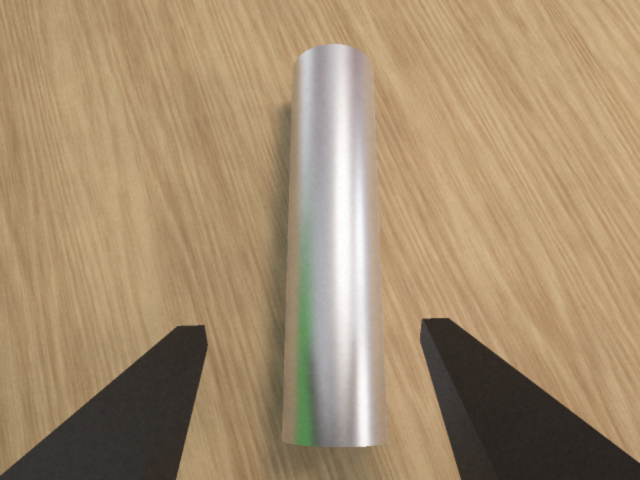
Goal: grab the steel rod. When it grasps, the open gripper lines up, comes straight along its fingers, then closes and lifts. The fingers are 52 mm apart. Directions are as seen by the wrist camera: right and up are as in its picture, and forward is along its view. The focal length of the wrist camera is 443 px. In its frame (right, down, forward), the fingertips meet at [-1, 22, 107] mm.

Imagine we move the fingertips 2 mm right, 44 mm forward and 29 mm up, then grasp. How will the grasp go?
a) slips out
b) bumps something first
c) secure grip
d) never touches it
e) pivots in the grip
c

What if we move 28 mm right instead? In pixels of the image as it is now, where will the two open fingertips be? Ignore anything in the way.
[322, 334] and [535, 328]

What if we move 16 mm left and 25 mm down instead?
[140, 440] and [355, 432]

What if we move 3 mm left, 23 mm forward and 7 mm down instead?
[214, 343] and [391, 337]

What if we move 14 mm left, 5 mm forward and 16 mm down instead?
[154, 394] and [360, 387]
